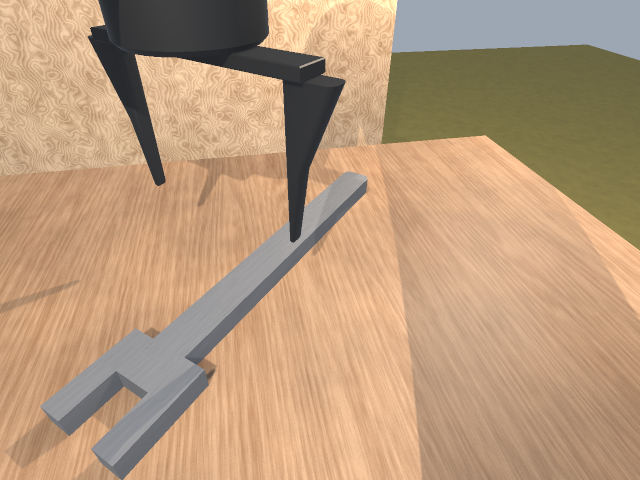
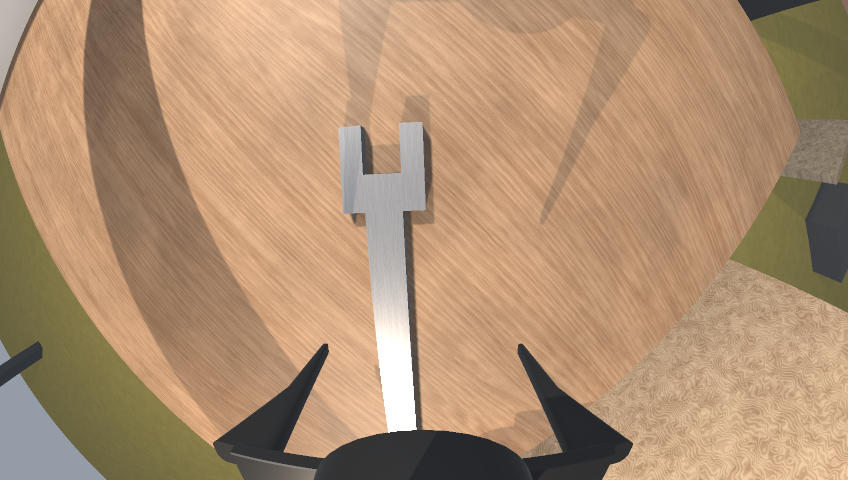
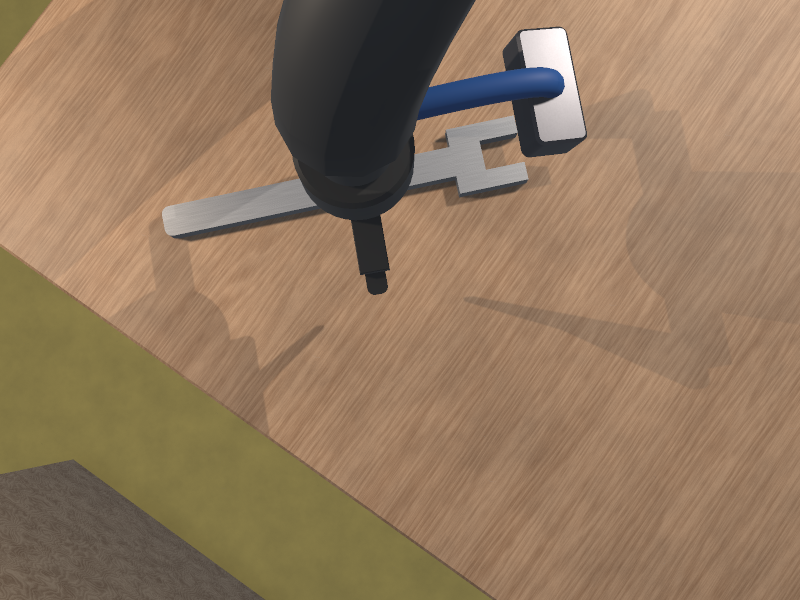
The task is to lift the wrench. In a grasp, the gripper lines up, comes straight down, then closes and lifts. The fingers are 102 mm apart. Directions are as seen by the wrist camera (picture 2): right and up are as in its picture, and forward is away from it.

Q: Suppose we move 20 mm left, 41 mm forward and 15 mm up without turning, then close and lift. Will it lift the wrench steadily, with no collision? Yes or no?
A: Yes

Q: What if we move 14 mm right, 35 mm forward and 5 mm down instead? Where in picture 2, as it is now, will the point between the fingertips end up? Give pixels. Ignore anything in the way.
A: [445, 340]

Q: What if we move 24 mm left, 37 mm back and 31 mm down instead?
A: [371, 435]

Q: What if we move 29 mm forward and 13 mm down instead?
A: [423, 355]

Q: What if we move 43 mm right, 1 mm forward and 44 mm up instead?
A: [506, 267]

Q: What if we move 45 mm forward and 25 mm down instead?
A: [423, 364]

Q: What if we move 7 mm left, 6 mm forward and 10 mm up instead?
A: [410, 329]
